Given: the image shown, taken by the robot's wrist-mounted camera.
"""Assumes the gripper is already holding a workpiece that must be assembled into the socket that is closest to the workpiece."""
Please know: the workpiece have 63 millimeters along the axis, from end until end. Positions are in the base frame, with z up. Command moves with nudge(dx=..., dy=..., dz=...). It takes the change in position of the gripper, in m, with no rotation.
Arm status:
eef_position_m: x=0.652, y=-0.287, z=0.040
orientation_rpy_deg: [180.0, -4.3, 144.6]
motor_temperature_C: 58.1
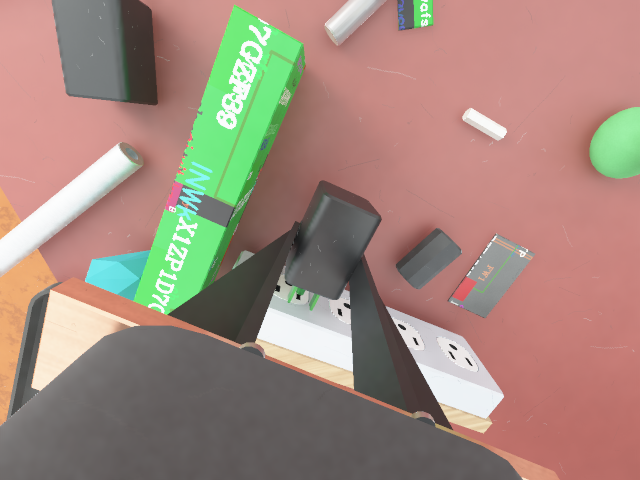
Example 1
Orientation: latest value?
[180.0, -4.3, 144.6]
